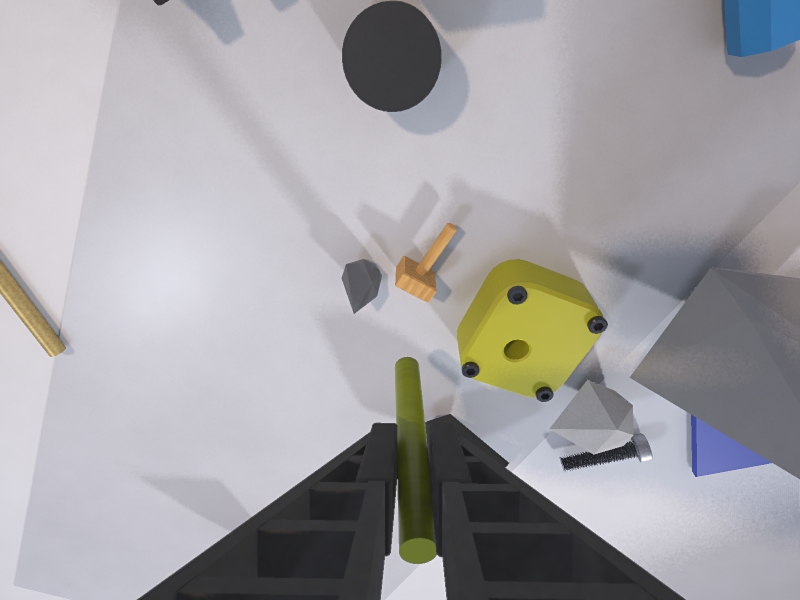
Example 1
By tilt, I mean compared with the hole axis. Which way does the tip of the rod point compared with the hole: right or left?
Left
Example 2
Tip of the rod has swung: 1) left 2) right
1
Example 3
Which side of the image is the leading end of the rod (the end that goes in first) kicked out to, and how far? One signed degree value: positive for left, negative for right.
3°
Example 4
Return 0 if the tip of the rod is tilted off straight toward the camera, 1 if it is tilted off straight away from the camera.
1
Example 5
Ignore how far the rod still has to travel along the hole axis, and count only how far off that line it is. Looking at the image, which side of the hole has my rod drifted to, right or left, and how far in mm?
Left, 40.6 mm
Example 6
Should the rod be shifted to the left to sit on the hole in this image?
No
